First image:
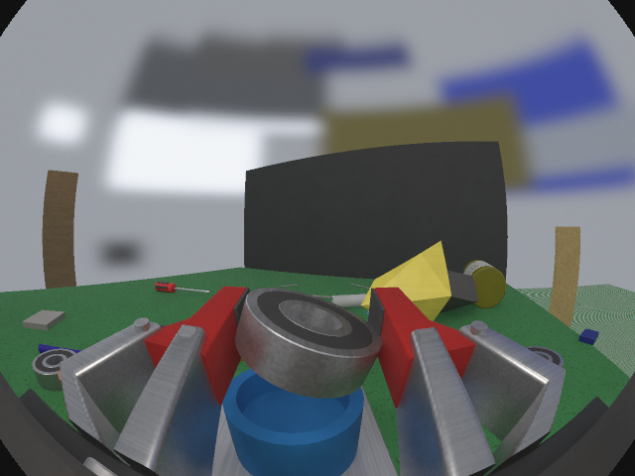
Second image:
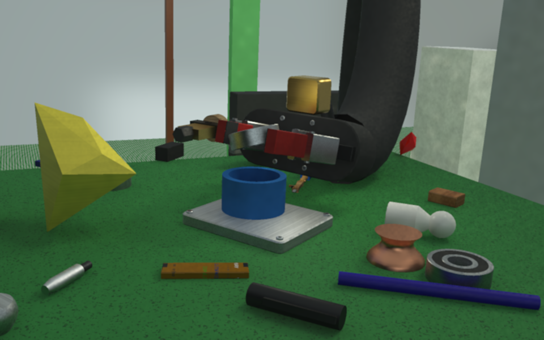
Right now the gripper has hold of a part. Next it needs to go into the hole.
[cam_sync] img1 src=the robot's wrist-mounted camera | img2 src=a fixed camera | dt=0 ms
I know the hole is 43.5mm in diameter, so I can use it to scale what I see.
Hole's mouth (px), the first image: [292, 393]
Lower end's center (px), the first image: [302, 352]
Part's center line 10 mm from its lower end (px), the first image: [312, 325]
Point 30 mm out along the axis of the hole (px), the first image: [289, 325]
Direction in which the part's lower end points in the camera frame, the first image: [-0.33, 0.94, 0.03]
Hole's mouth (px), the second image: [254, 174]
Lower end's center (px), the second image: [256, 145]
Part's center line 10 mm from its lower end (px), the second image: [254, 133]
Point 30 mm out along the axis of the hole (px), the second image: [255, 139]
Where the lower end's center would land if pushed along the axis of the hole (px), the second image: [255, 172]
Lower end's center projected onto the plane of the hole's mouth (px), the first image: [304, 405]
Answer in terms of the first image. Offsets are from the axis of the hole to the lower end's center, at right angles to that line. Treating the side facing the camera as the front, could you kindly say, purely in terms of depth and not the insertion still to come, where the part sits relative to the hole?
In front of it
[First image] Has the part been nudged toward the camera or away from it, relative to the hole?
Toward it
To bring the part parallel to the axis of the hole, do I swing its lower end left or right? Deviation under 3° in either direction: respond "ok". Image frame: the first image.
Right
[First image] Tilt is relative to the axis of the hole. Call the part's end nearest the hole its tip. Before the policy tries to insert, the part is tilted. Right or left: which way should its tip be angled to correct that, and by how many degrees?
Right, 19 degrees
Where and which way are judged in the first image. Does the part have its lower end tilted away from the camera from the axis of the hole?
Yes
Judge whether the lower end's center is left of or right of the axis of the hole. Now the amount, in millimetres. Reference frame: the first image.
Right, 3.9 mm
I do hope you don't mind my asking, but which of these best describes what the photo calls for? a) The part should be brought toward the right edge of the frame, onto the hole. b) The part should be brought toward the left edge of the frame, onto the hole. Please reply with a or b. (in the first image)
b
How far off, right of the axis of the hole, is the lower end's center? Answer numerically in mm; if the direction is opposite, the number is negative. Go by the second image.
0.9
